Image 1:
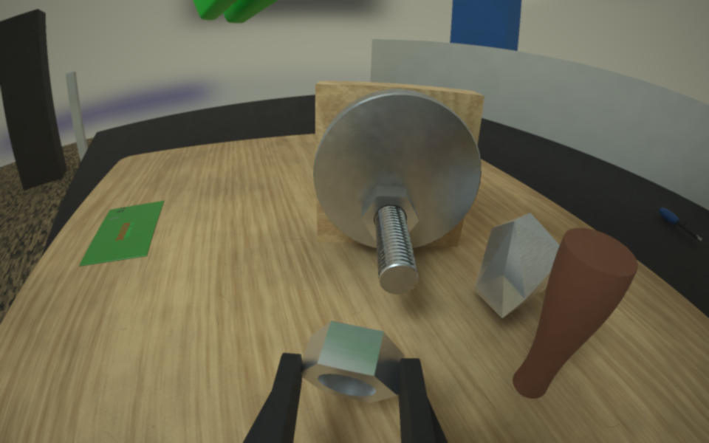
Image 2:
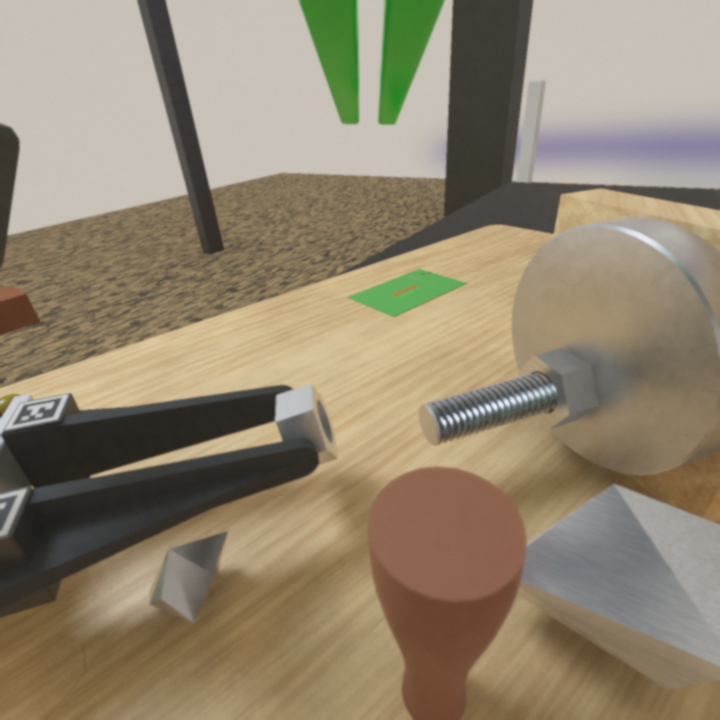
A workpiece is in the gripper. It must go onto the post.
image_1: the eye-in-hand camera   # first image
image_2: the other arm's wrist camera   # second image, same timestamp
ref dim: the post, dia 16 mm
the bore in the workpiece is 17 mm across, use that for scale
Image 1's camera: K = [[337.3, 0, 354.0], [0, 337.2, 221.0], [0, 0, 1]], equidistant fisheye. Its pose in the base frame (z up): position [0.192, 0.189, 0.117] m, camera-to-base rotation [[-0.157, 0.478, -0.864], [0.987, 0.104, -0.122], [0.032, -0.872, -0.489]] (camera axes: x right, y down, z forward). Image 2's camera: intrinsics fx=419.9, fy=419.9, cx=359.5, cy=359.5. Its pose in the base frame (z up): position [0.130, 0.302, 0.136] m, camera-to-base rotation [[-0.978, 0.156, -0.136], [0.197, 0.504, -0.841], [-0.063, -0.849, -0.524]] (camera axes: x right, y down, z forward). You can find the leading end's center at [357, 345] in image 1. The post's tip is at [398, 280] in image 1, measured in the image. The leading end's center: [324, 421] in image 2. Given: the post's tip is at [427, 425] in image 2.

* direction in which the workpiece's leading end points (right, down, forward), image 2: [0.95, -0.32, -0.05]

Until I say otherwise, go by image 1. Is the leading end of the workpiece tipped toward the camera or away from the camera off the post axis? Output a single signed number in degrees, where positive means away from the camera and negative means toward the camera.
-13.0

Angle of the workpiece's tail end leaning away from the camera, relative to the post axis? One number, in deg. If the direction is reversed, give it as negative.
13.0
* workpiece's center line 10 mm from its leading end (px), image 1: [349, 374]
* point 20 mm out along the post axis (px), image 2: [375, 440]
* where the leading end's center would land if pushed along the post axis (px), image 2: [409, 398]

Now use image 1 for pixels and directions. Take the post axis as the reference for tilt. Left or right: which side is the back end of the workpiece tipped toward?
Left
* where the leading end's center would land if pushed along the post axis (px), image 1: [358, 277]
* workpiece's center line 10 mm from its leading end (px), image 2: [299, 429]

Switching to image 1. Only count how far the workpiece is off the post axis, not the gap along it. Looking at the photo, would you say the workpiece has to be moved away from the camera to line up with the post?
Yes

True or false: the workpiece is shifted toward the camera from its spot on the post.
True
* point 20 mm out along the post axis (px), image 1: [403, 317]
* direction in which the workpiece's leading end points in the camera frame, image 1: [0.23, -0.67, 0.71]
